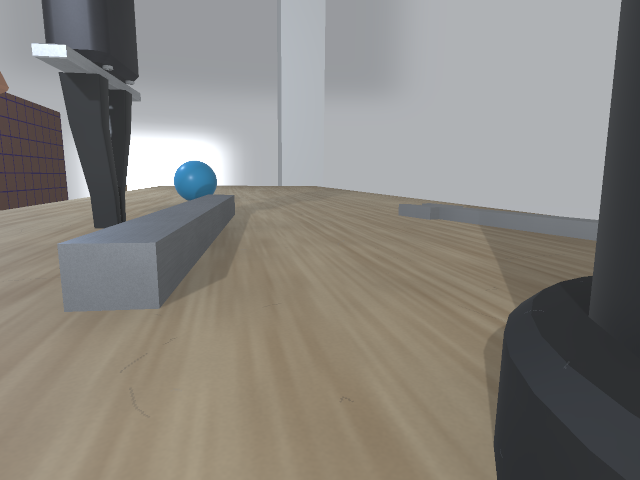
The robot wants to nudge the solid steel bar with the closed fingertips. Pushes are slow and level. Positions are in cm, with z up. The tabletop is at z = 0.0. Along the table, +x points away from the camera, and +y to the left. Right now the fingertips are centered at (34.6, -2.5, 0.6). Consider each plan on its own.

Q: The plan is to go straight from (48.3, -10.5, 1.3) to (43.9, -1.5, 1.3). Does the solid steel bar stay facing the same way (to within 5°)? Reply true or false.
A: false

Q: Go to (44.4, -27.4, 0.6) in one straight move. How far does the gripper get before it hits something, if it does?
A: About 3.4 cm

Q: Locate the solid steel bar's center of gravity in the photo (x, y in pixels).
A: (196, 220)

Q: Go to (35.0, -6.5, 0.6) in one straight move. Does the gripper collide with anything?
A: Yes

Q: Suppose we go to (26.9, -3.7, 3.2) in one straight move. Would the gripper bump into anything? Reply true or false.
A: false

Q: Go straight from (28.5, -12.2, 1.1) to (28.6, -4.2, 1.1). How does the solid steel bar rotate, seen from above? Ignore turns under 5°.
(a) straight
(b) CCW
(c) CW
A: c
